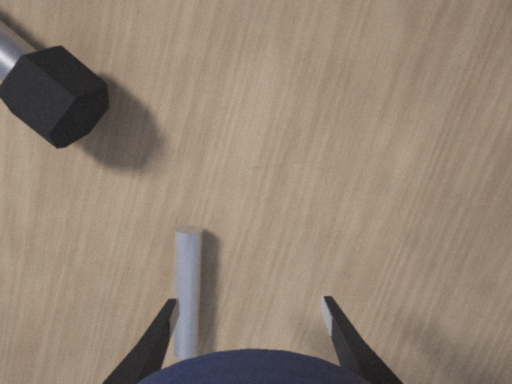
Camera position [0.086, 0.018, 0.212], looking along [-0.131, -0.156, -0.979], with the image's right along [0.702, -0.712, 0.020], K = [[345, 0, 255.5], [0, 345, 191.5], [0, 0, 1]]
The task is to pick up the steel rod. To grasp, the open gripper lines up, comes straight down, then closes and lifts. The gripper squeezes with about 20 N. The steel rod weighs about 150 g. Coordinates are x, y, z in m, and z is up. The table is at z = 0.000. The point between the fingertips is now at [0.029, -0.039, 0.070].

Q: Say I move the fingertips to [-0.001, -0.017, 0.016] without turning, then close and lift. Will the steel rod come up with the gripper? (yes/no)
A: no
